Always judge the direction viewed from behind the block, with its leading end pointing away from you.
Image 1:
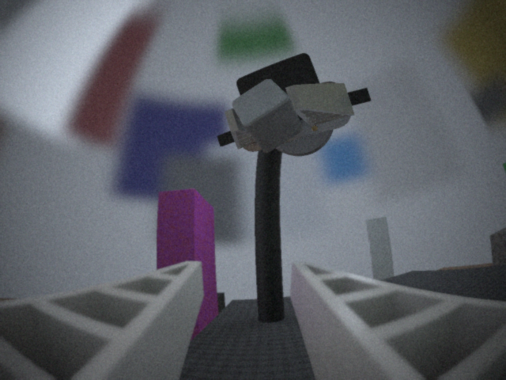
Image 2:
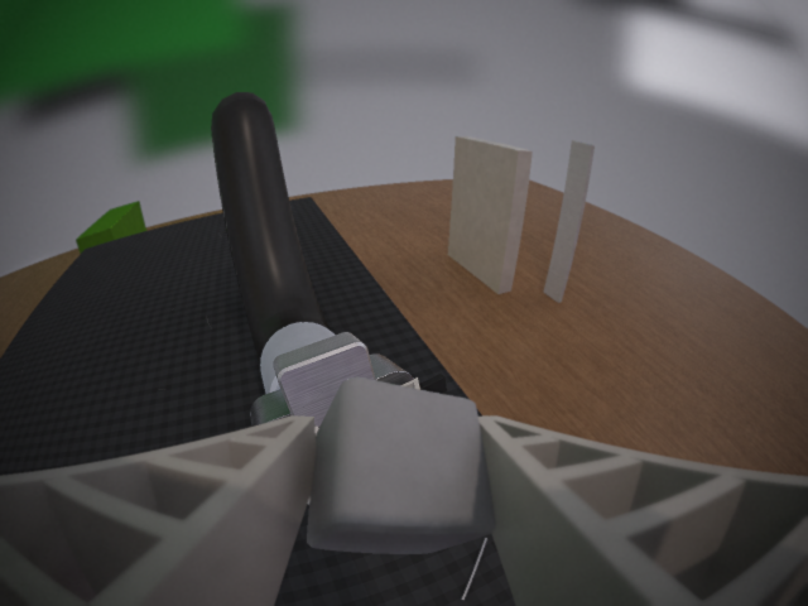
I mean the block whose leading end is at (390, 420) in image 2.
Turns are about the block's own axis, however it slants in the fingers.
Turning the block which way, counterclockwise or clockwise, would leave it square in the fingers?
counterclockwise
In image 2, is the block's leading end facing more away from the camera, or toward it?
away
